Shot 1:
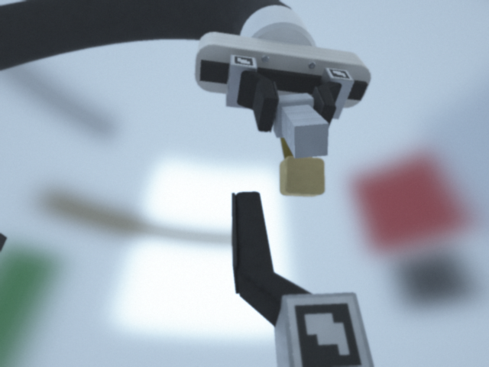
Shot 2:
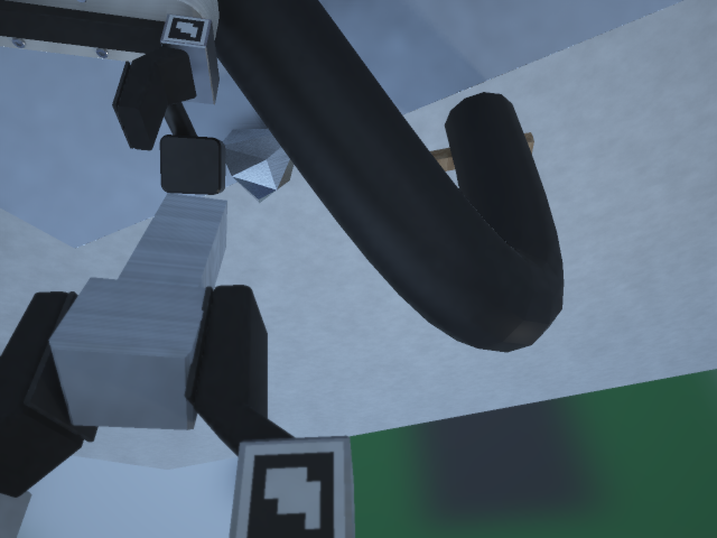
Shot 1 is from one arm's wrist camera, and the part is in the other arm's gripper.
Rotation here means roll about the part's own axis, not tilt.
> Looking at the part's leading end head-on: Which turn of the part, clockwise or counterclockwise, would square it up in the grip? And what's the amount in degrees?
11.9° clockwise
